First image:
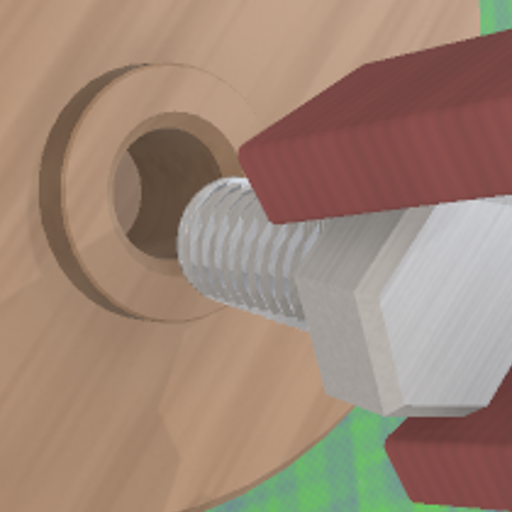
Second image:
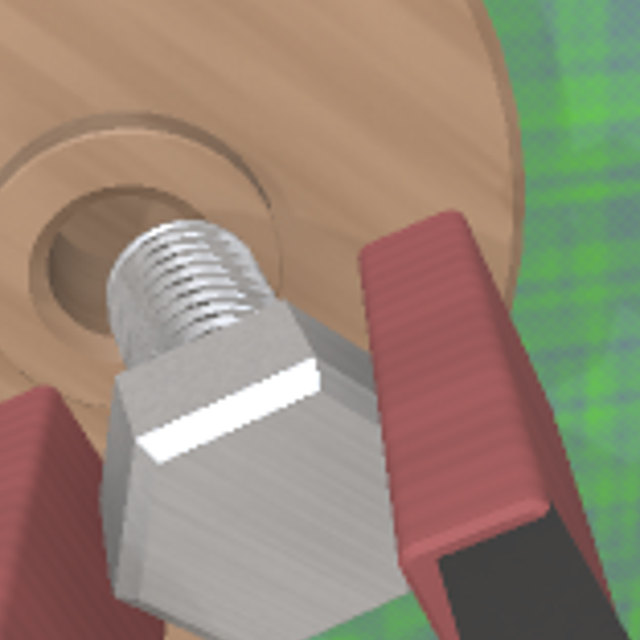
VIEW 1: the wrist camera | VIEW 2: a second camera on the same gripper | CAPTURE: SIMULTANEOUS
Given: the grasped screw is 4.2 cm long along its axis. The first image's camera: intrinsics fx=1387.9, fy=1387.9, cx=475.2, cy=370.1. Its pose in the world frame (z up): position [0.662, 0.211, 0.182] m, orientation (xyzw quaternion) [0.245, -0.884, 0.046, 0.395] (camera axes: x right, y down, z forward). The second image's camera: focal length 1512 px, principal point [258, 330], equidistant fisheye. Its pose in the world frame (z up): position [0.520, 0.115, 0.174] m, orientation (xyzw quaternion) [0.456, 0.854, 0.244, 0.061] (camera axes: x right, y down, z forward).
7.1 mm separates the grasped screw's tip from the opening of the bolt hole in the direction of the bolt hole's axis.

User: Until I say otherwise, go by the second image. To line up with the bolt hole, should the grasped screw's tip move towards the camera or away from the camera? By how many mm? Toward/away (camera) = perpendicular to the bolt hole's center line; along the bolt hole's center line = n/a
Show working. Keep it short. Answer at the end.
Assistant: The second image: tip at [182, 288], bolt hole at [127, 276]
The first image: tip at [227, 238], bolt hole at [179, 194]
Let g be the gap along the axis, d the offset away from the second image's camera, and s the offset to the right in the second image
s ≈ 5.4 mm
In the second image it looks 1.7 mm out along the axis: 0.44 g + 0.9 d - 0.03 s = 1.7
In the first image it looks 5.9 mm out along the axis: 0.56 g - 0.82 d + 0.13 s = 5.9
Solving: g = 7.2 mm, d = -1.4 mm
Final answer: away, 1.4 mm
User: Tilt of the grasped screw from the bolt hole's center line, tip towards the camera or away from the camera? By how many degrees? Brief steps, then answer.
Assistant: Tip at [182, 288]
30 mm back along its center line: [252, 448]
If it were straight, that would be at [209, 451]
The difference has a component of 4.9 px away from the camera
At about 10.1 px/mm, that's 4.9 / 10.1 = 0.5 mm
Its tail end leans asin(0.5 / 30) = 1° that way, so its tip points towards the camera
Final answer: towards, 1°
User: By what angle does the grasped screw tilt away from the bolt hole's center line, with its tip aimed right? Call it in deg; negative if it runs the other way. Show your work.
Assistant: Tip at [182, 288]
30 mm back along its center line: [252, 448]
If it were straight, that would be at [209, 451]
The difference has a component of 43.1 px right
At about 12.16 px/mm, that's 43.1 / 12.16 = 3.5 mm
Its tail end leans asin(3.5 / 30) = 7° that way, so its tip points left
Final answer: -7
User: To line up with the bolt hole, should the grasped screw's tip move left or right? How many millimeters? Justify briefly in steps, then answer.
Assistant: Tip at [182, 288], bolt hole at [127, 276]
Gap along the axis ≈ 7.1 mm
Pushed straight in, it lands at [176, 257]
Its miss has a component of 51.7 px right
Scale that way ≈ 9.65 px/mm
Offset = 51.7 / 9.65 = 5.4 mm
Final answer: left, 5.4 mm
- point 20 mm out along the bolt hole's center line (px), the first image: [278, 199]
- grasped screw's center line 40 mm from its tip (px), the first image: [452, 300]
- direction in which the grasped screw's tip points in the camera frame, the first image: [-0.71, -0.23, 0.66]
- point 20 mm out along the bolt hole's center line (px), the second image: [136, 371]
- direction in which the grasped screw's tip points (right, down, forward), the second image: [-0.24, -0.47, 0.85]
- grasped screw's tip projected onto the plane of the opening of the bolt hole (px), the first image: [193, 235]
